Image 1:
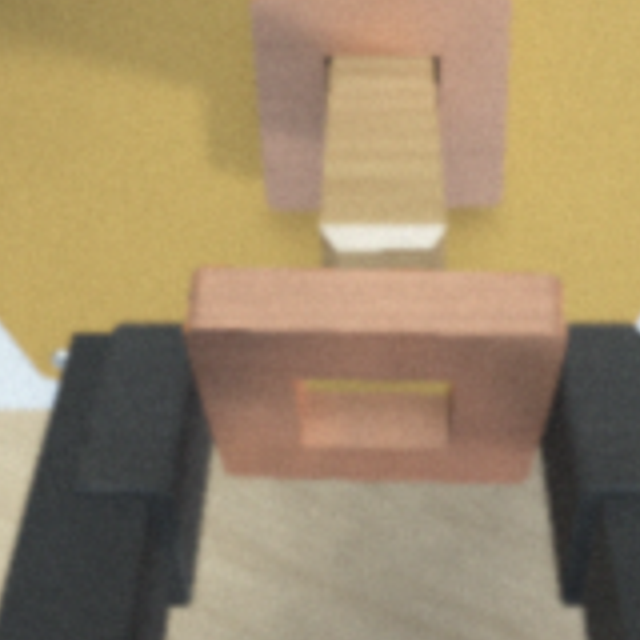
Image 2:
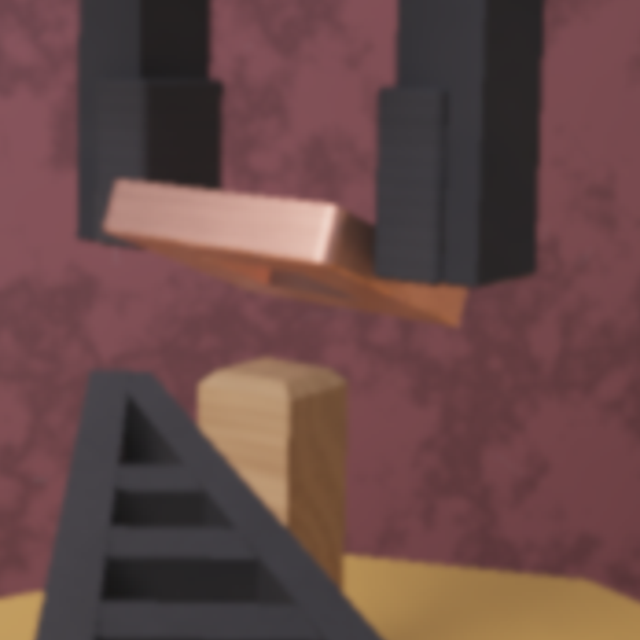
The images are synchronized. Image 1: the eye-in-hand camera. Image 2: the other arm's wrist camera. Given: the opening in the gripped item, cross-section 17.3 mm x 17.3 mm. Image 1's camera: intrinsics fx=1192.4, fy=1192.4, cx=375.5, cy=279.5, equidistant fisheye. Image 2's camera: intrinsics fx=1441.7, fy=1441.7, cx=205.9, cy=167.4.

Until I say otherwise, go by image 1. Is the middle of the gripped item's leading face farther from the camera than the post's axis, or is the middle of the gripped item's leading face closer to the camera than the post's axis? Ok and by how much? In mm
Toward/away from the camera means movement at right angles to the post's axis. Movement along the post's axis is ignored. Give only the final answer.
Farther, 0.3 mm
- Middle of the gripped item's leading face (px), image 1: (377, 358)
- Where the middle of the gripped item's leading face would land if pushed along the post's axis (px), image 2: (281, 370)
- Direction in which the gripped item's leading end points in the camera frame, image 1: [0.03, -0.85, 0.53]
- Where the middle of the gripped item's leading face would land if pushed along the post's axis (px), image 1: (377, 288)
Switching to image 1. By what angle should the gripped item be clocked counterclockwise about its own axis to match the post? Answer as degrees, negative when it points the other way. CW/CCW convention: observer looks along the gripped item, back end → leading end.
1.1
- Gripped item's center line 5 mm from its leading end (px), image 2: (291, 245)
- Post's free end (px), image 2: (274, 369)
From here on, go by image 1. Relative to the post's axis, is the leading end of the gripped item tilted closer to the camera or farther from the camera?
Closer
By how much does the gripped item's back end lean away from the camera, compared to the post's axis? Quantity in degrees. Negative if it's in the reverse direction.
19.7
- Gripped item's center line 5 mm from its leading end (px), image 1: (375, 397)
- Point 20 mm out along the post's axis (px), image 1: (385, 397)
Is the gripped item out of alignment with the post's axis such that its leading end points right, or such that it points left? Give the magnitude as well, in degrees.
Right, 1.6 degrees
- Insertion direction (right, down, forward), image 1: [0.00, -0.62, 0.79]
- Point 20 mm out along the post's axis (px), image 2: (277, 230)
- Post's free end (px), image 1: (384, 285)
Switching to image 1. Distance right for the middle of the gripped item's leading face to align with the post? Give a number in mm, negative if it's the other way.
0.9
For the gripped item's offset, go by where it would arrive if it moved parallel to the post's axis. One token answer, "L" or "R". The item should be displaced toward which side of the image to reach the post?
R
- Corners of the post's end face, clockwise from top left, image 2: (218, 370), (264, 357), (329, 368), (284, 382)
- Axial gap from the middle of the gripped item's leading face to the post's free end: 13.1 mm
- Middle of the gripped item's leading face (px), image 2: (282, 279)
